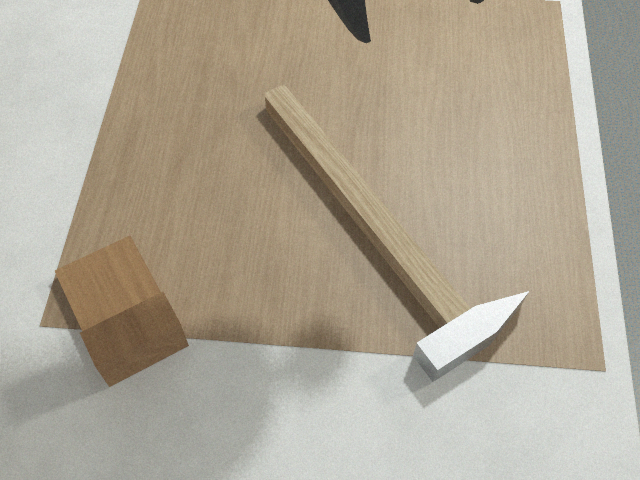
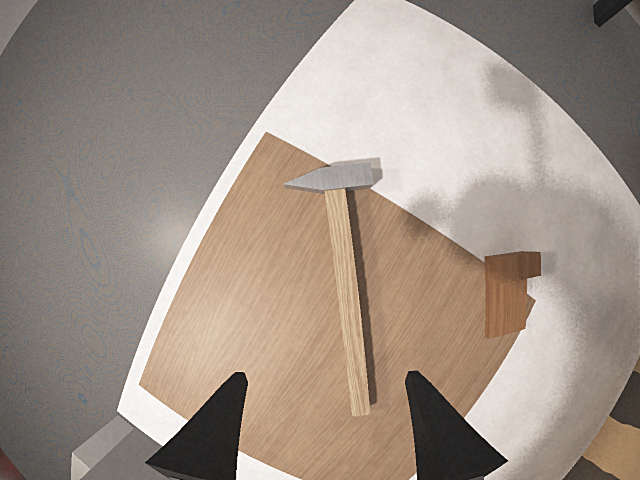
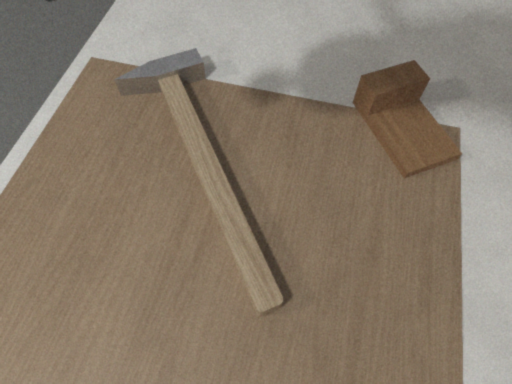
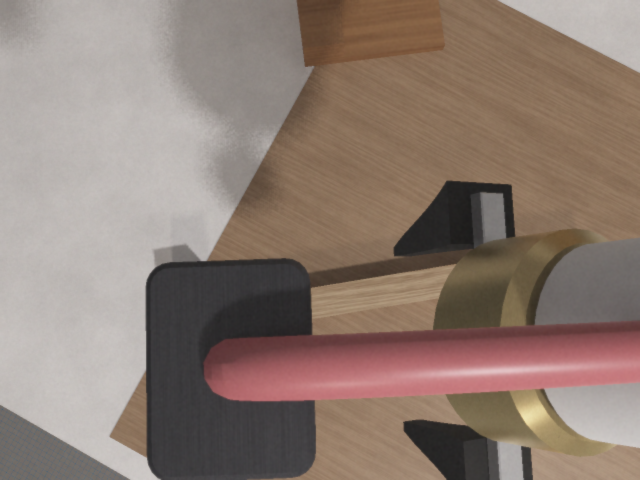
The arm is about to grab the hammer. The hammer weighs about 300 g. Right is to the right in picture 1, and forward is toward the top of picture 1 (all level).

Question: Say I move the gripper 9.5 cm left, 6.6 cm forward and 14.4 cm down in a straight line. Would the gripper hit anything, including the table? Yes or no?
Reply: No
